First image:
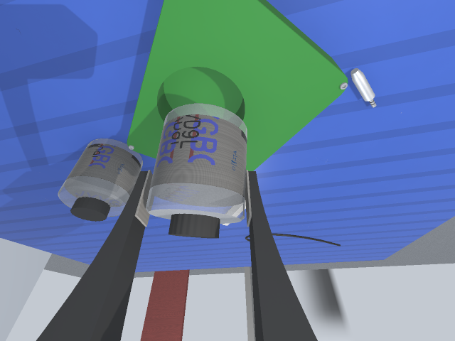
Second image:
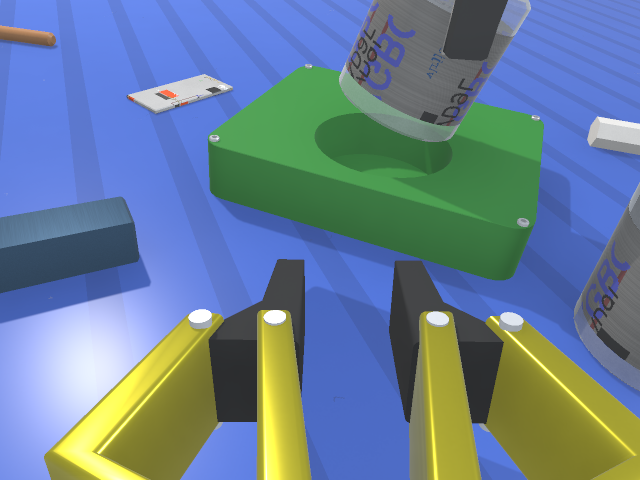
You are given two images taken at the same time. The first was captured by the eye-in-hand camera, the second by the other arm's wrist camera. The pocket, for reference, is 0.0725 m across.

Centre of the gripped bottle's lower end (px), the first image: [206, 129]
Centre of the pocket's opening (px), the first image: [201, 111]
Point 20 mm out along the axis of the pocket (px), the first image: [199, 127]
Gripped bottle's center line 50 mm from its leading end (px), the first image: [199, 189]
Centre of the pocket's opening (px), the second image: [383, 142]
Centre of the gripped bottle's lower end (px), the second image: [395, 107]
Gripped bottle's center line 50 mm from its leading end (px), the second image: [445, 13]
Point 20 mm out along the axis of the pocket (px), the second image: [389, 105]
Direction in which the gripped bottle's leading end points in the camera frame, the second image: [-0.39, 0.73, 0.56]
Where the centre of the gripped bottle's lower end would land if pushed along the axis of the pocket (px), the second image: [389, 137]
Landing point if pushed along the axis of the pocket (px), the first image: [208, 116]

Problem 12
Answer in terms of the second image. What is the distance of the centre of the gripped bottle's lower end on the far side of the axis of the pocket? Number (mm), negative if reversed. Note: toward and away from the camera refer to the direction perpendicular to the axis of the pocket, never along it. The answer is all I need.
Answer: 6.2
